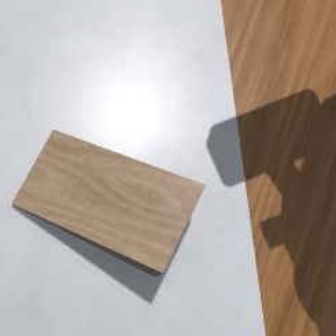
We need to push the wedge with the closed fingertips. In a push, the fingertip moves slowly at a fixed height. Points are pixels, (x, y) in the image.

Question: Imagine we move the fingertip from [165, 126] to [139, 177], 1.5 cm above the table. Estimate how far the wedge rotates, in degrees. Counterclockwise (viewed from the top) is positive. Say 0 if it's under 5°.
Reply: 0
